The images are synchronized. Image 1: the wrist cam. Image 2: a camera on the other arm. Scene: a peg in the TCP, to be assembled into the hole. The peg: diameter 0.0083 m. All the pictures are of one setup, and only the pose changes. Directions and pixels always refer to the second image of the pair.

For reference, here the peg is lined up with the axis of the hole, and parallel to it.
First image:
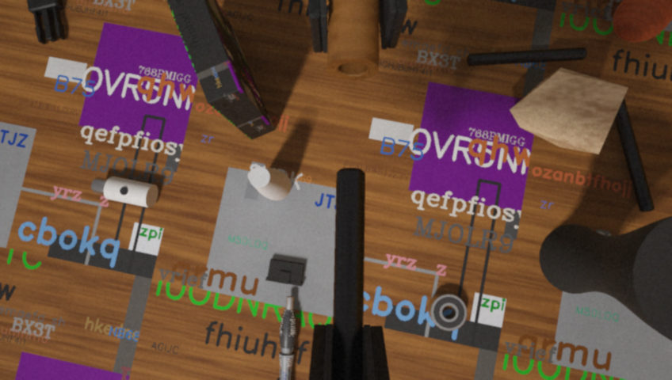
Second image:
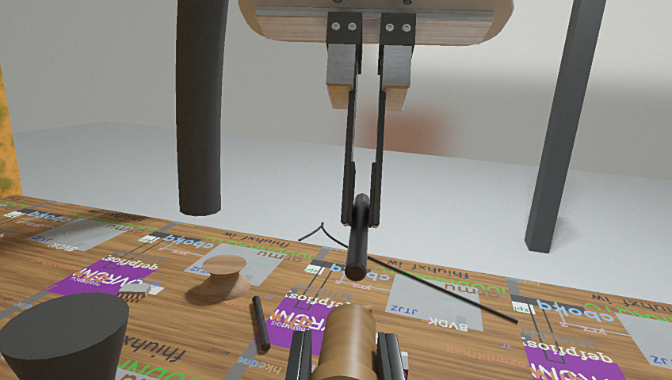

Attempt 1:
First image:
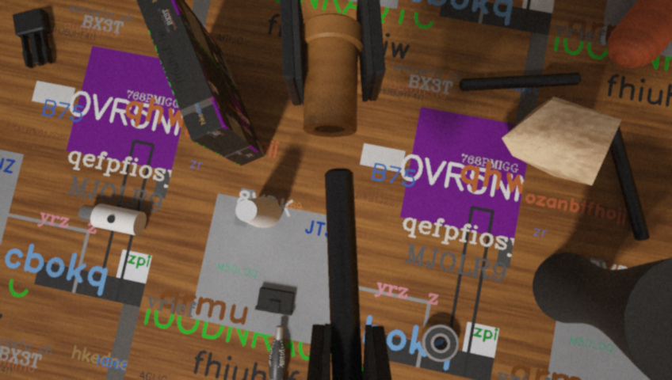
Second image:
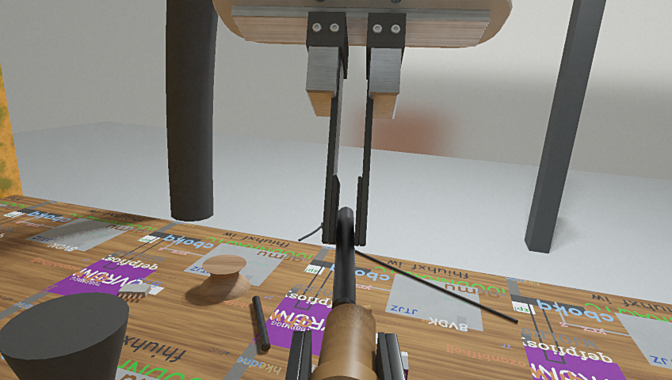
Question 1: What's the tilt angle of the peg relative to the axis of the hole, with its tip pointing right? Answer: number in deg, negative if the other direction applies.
3.7
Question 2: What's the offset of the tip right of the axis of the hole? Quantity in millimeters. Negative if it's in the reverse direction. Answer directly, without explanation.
-3
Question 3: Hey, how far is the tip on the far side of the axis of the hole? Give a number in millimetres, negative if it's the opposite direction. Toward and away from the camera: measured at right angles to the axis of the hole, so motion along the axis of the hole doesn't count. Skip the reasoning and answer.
3
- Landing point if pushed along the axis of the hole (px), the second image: (341, 331)

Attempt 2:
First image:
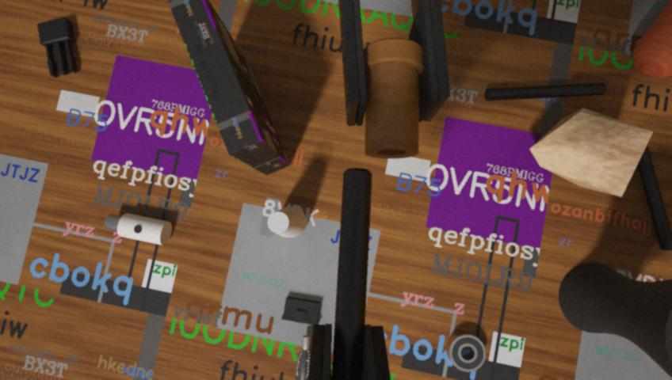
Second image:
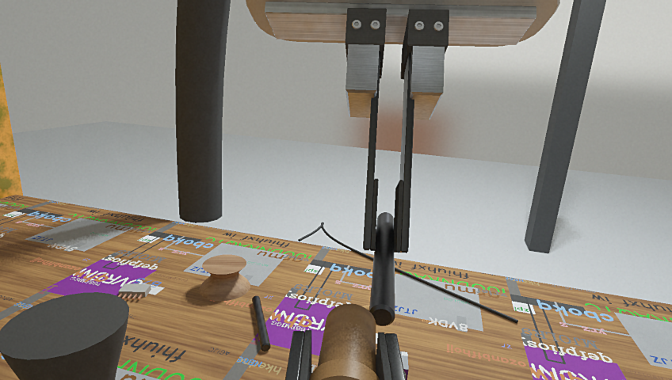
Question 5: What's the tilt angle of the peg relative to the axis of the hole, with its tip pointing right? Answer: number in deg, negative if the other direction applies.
-2.1
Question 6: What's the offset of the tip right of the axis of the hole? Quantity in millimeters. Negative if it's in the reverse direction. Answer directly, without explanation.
9
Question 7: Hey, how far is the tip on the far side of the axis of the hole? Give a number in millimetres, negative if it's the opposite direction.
0
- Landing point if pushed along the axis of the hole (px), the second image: (382, 327)

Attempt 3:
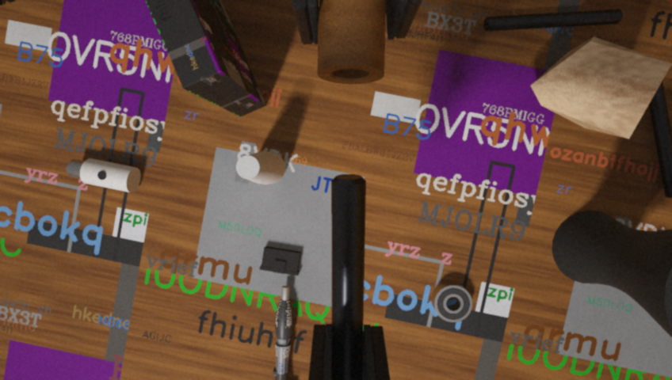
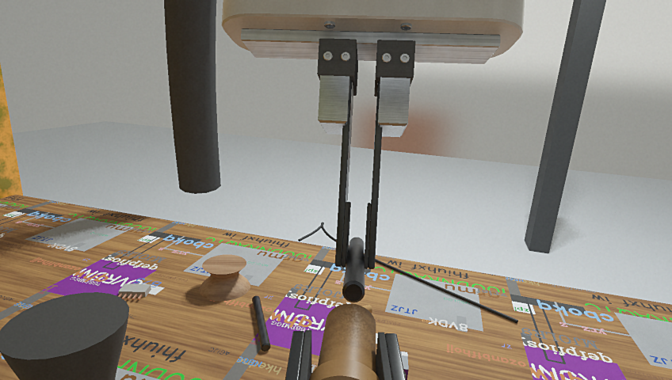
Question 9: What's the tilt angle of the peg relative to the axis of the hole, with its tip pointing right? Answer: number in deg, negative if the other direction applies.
0.6
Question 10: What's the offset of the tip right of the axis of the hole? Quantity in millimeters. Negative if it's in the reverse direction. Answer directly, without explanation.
0
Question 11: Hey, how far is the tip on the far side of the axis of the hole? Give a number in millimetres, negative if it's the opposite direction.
4
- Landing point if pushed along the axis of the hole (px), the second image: (349, 335)
